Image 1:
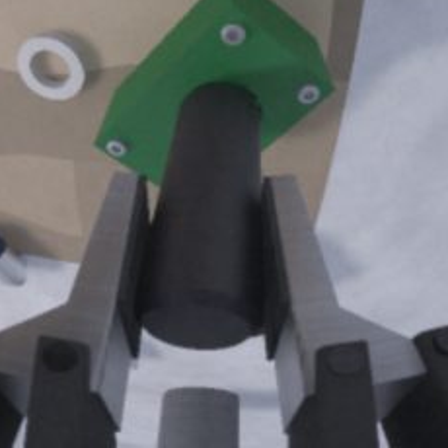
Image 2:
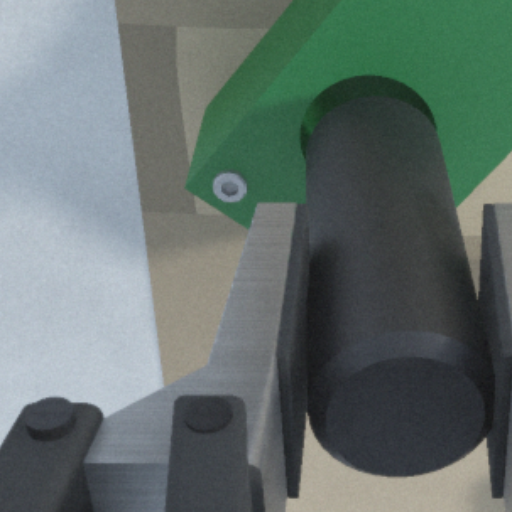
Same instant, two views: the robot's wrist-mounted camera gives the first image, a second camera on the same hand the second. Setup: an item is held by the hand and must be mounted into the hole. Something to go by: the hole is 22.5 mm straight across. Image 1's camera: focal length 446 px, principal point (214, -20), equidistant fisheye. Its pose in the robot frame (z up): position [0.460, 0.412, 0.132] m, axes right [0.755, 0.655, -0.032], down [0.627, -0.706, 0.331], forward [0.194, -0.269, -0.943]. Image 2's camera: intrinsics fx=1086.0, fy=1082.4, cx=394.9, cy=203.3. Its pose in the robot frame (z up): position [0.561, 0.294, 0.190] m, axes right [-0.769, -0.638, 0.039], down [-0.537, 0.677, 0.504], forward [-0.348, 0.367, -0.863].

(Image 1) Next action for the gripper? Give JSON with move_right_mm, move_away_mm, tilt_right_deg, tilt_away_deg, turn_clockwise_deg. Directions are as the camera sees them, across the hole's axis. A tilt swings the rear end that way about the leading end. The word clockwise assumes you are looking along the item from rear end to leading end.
{"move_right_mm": 0.7, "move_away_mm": 1.6, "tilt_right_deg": 2, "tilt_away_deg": 1, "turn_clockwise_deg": 0}
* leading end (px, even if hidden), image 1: (219, 114)
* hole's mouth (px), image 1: (221, 114)
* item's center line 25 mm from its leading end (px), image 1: (212, 177)
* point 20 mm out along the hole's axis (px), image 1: (220, 163)
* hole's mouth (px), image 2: (368, 138)
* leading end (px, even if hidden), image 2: (373, 152)
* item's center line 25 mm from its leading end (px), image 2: (383, 234)
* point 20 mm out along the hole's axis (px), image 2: (371, 199)
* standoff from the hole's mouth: 1.9 mm
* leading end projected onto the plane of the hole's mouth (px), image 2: (372, 146)
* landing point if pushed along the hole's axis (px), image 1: (219, 110)
